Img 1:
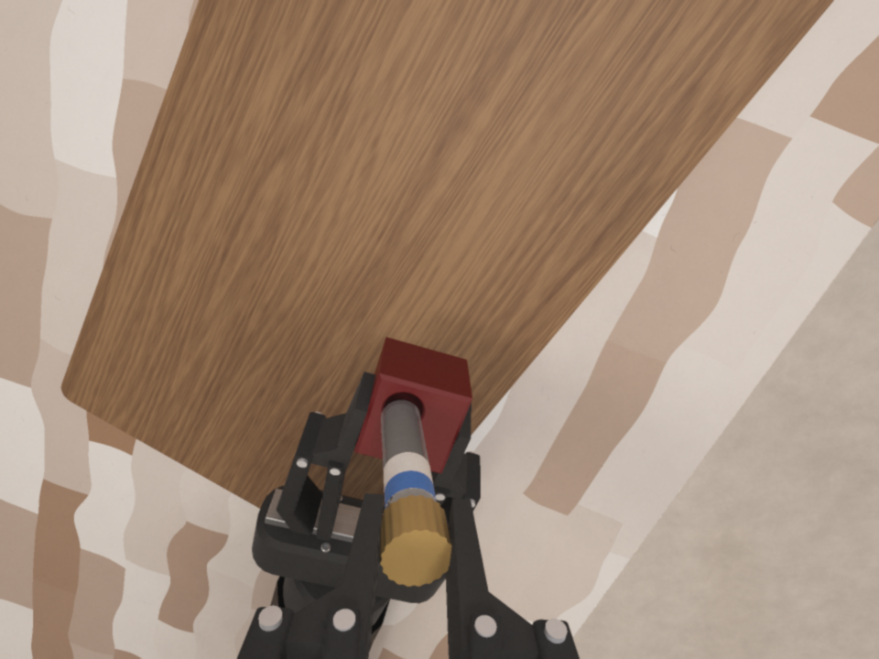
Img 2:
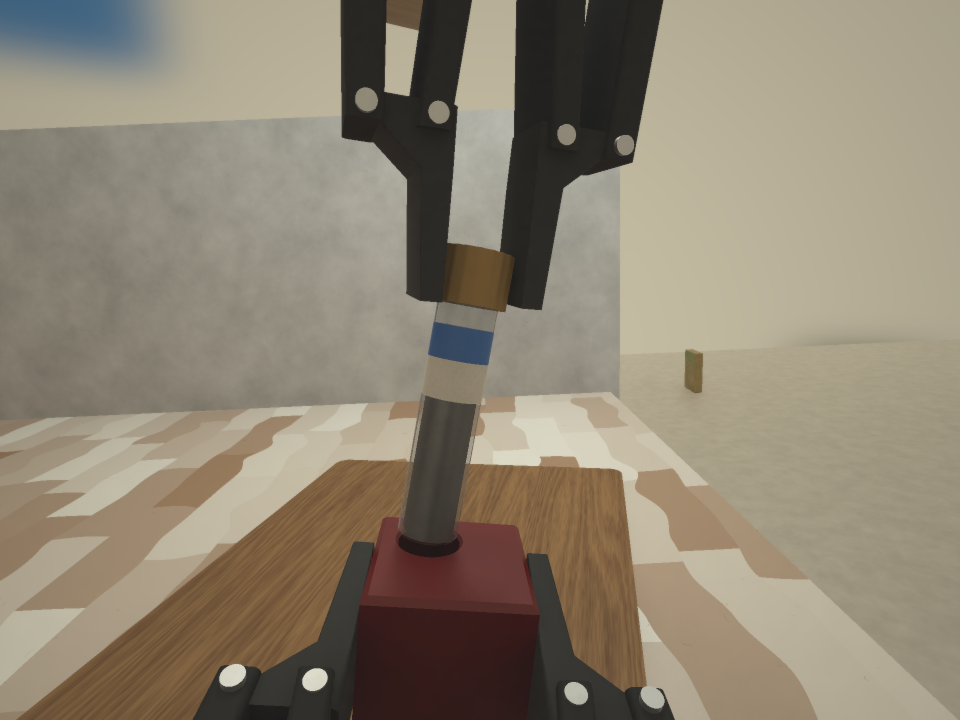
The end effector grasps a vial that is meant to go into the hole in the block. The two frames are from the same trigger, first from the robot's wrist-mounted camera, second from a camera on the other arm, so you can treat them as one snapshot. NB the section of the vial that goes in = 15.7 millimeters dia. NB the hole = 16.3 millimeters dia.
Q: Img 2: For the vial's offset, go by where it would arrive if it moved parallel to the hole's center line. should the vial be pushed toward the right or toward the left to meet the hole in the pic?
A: toward the right
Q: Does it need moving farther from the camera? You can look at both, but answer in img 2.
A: Yes.
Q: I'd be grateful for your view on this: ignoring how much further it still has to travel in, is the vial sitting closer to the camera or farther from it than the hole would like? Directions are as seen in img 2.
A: closer
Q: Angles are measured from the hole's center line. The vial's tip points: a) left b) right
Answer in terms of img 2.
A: a
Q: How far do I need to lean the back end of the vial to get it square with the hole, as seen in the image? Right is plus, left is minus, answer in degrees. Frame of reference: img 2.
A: -5°
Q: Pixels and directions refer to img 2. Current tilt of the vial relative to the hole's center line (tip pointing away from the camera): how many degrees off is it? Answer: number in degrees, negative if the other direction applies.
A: -6
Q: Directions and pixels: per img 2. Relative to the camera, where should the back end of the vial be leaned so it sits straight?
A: Toward the camera
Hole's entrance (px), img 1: (403, 410)
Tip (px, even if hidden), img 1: (400, 416)
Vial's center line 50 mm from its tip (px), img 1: (410, 498)
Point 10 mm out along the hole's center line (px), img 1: (402, 424)
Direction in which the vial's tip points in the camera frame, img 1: [-0.13, -0.35, 0.93]
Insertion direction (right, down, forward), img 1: [-0.02, -0.42, 0.91]
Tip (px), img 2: (427, 534)
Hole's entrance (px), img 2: (429, 539)
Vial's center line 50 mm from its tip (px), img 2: (460, 346)
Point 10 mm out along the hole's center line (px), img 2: (432, 504)
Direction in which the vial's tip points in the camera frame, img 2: [-0.18, 0.98, 0.06]
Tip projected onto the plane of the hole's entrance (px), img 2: (426, 542)
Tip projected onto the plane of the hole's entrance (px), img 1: (400, 413)
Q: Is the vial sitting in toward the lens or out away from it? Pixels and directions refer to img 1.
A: out
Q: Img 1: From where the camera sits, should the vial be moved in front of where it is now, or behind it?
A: in front
